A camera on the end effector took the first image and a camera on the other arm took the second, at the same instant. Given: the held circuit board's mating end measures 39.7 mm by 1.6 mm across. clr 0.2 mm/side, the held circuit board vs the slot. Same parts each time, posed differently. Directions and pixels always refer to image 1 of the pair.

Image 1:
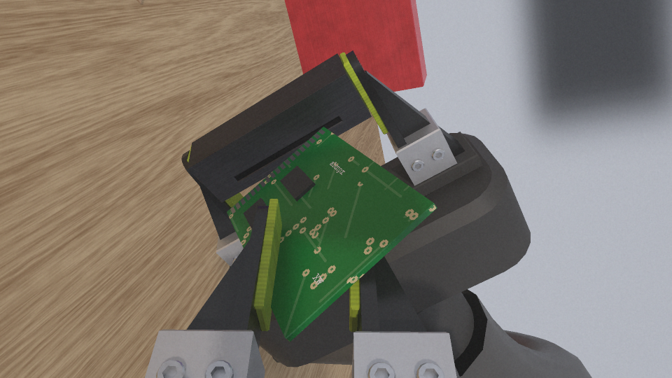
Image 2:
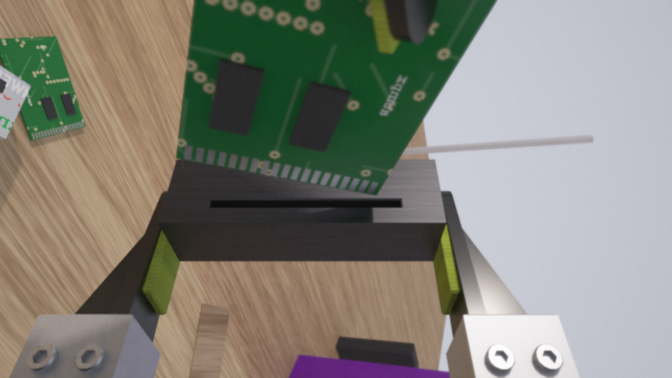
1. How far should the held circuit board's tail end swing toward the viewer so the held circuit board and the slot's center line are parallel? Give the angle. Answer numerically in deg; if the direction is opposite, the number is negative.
-12.8

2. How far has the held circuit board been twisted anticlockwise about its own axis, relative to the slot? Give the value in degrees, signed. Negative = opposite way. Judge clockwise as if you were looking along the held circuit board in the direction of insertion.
+2.6

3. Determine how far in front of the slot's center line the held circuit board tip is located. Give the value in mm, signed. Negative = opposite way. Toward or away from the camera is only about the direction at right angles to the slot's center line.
-1.6

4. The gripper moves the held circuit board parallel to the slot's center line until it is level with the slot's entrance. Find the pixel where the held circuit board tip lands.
(275, 155)

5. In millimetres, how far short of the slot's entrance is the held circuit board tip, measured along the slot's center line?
8.4 mm

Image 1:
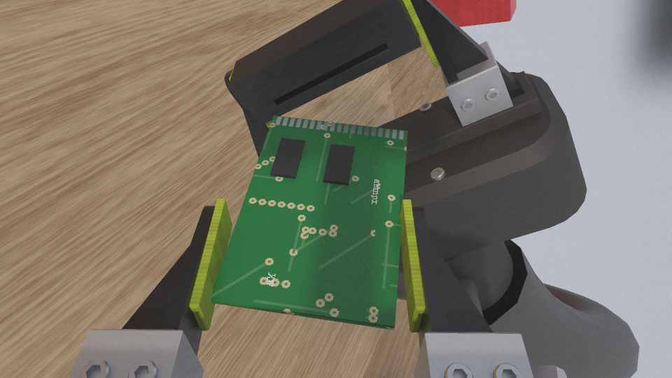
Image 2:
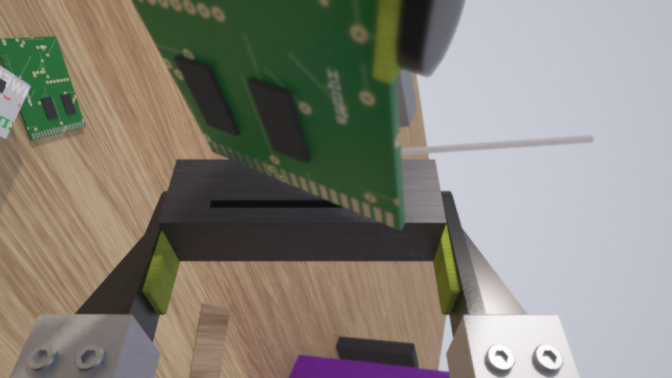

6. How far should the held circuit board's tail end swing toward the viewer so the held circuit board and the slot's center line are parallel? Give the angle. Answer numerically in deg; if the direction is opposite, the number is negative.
+4.6

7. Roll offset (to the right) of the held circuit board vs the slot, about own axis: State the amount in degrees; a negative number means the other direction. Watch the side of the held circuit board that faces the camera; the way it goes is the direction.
+32.0

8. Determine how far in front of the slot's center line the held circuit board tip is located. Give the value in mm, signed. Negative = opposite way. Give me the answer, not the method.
-6.3

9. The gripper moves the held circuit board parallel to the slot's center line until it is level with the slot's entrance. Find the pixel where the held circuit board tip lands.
(340, 94)

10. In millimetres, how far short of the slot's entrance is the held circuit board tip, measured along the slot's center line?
15.6 mm
